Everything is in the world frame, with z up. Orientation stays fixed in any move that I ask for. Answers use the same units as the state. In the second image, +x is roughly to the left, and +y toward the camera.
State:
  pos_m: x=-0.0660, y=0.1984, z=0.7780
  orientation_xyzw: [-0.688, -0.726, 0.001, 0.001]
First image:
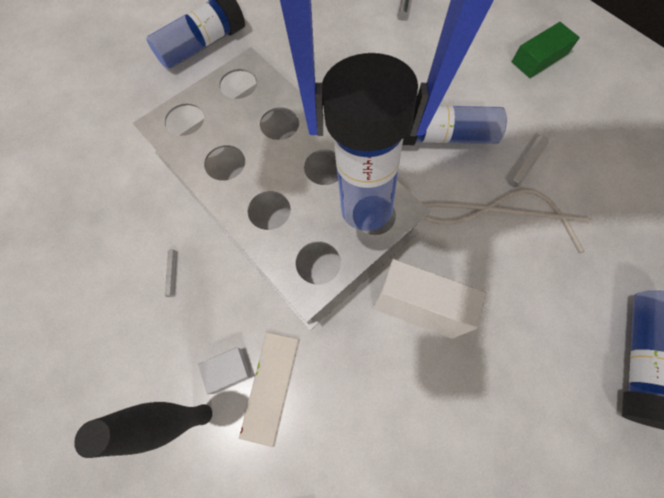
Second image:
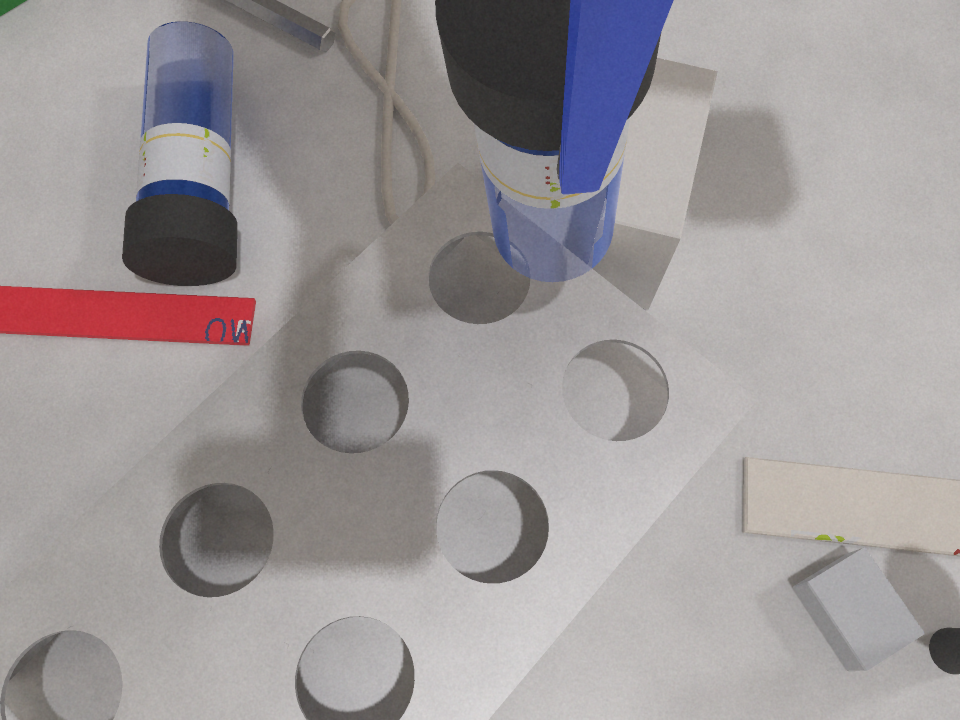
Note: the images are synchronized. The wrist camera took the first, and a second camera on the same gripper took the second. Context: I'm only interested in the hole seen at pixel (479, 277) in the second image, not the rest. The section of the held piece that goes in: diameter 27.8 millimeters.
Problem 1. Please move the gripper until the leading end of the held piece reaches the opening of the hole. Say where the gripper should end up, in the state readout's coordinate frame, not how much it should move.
x=-0.0494, y=0.1902, z=0.7359
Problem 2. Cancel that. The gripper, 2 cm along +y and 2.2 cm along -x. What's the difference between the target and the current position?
x=-0.0220, y=0.0200, z=0.0000
